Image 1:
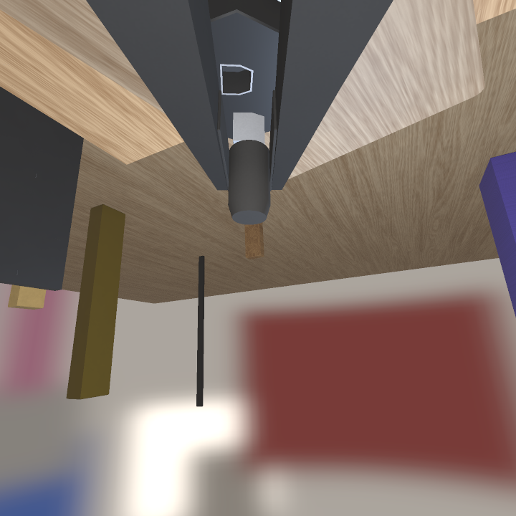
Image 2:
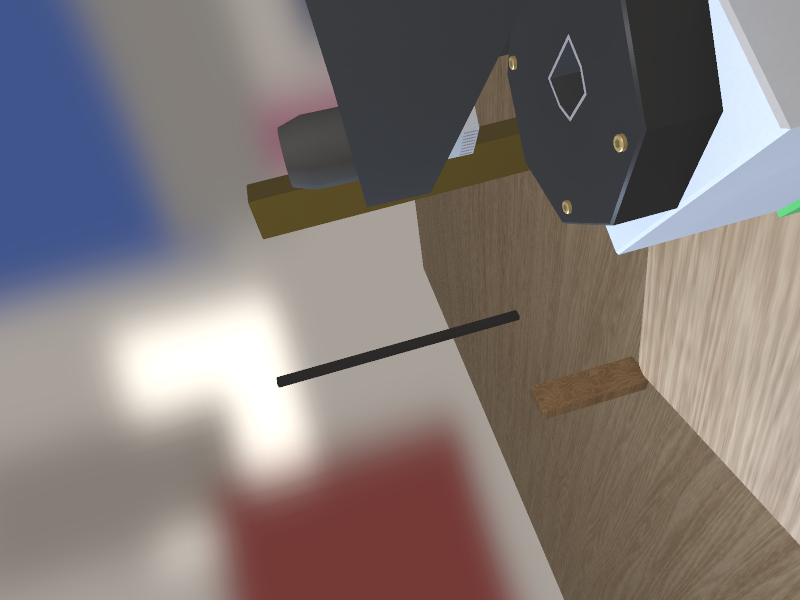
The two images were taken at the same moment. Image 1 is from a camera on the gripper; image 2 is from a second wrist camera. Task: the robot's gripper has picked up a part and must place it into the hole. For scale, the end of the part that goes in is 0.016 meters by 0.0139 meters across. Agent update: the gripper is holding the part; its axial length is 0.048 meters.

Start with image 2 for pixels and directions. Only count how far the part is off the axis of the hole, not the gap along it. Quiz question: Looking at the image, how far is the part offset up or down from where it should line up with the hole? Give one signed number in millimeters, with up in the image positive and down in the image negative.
-3 mm
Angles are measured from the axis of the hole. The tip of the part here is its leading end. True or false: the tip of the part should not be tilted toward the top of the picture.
False
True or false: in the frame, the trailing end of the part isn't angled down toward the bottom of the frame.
True
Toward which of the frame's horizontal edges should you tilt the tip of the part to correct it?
Toward the top edge
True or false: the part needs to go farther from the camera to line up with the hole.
True
